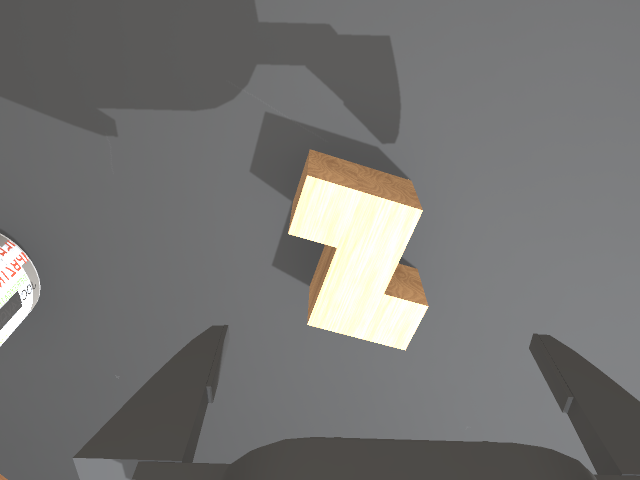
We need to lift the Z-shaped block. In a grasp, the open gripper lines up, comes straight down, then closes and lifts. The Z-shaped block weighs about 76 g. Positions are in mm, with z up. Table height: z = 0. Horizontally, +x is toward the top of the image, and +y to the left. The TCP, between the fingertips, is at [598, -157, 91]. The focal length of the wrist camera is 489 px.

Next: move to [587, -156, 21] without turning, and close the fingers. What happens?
It's held firmly, and lifts cleanly.

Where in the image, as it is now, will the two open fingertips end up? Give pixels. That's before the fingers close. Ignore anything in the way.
[254, 257] and [472, 263]

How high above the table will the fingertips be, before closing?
21 mm

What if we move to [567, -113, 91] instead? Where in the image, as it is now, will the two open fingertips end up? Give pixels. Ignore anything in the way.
[126, 392] and [402, 400]

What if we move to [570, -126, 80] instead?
[166, 367] and [430, 375]

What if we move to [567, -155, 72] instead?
[238, 359] and [493, 367]

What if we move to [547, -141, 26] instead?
[230, 326] and [435, 332]
